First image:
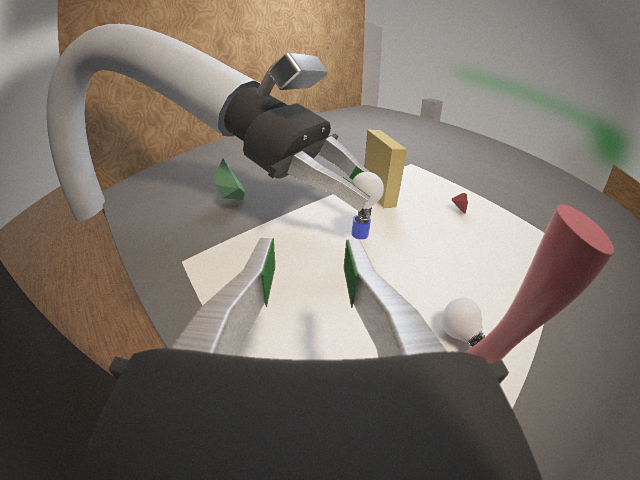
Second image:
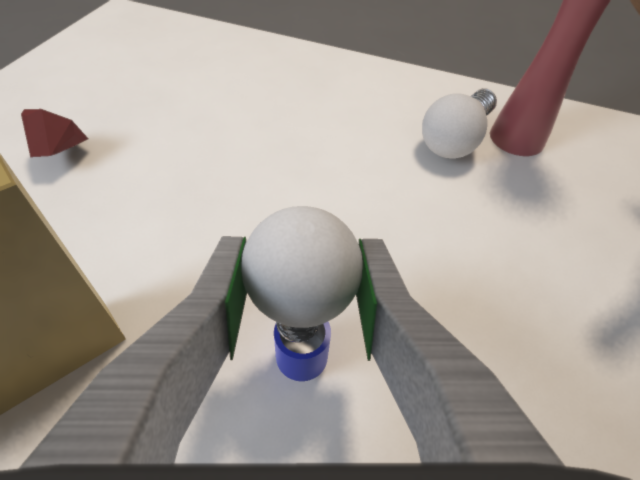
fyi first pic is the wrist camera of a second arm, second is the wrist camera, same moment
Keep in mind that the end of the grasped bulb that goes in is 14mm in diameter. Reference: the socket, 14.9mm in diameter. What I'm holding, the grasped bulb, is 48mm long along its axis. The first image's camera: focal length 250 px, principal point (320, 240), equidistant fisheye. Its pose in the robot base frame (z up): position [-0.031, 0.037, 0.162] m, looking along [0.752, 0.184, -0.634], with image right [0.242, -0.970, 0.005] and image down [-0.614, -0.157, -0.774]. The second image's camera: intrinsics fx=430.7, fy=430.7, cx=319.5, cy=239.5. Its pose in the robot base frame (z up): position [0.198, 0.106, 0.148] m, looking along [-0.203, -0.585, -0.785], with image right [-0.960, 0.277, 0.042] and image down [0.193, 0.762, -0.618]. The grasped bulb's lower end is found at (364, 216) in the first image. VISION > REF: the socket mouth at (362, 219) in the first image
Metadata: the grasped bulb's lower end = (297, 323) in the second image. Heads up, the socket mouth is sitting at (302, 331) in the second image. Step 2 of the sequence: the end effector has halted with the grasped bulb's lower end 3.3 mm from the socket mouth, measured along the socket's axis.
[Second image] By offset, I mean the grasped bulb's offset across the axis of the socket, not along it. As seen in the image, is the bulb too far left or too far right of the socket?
Too far left

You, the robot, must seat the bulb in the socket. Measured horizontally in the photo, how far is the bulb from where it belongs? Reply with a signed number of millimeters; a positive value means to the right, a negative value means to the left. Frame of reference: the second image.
-1.5 mm

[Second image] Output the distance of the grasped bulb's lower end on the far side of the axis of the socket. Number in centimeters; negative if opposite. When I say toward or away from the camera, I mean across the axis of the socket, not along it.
0.13

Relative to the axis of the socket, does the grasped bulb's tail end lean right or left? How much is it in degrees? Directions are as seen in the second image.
right, 2°
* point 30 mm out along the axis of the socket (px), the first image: (365, 193)
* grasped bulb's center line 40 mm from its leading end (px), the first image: (367, 181)
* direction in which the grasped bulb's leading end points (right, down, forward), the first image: [0.01, 0.75, 0.66]
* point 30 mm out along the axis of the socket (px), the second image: (303, 281)
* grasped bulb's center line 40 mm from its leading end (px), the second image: (303, 248)
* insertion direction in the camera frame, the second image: [-0.04, 0.62, 0.79]
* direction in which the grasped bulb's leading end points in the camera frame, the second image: [-0.08, 0.62, 0.78]
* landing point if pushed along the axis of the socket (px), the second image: (297, 328)
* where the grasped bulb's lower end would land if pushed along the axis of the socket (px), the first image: (363, 218)
